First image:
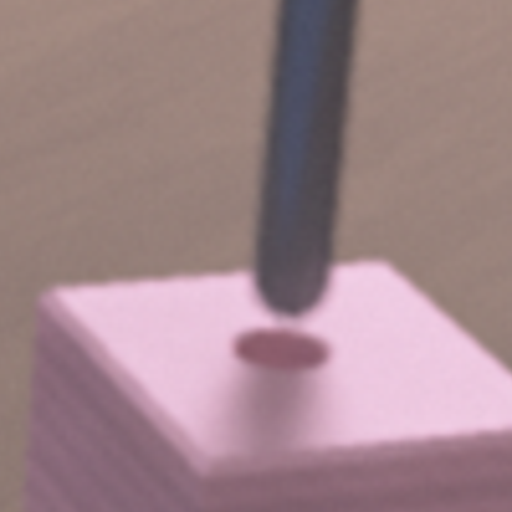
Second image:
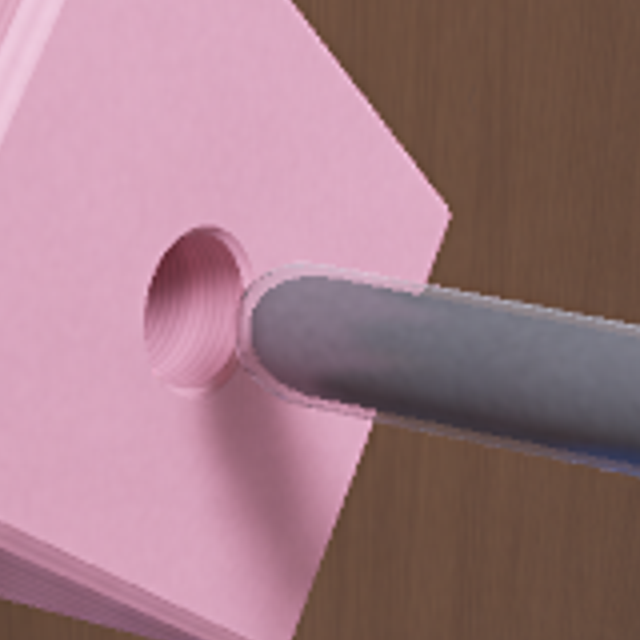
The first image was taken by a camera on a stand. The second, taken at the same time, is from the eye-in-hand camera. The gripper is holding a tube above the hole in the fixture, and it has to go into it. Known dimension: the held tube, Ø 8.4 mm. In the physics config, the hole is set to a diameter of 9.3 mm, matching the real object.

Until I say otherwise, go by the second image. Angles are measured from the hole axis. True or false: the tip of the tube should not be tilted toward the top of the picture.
False
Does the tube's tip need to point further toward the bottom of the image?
No
